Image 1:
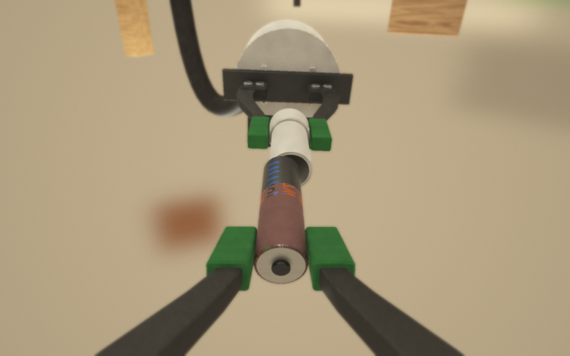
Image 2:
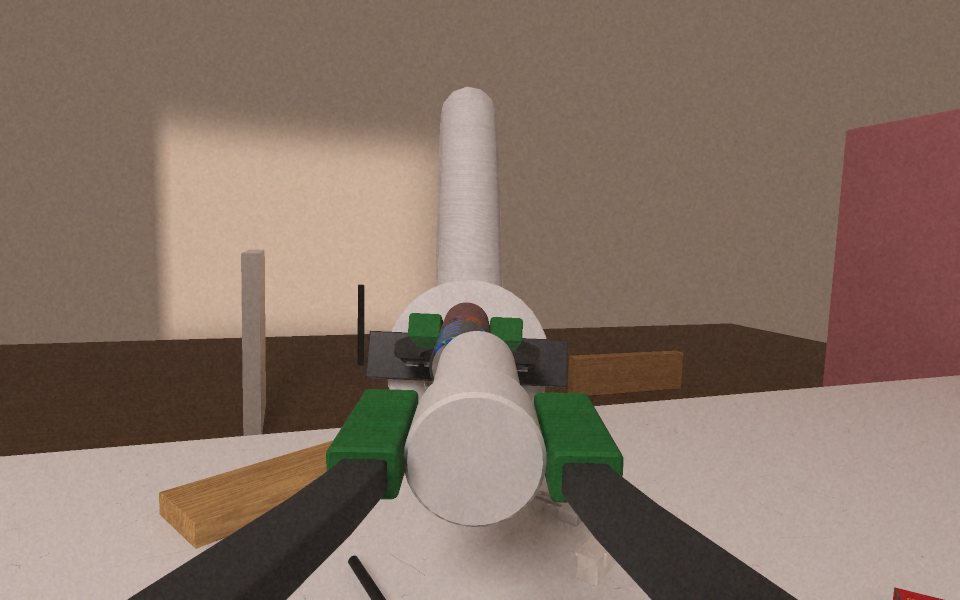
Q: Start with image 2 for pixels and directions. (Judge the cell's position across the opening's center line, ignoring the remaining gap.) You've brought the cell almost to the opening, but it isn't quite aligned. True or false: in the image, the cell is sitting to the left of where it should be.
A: True
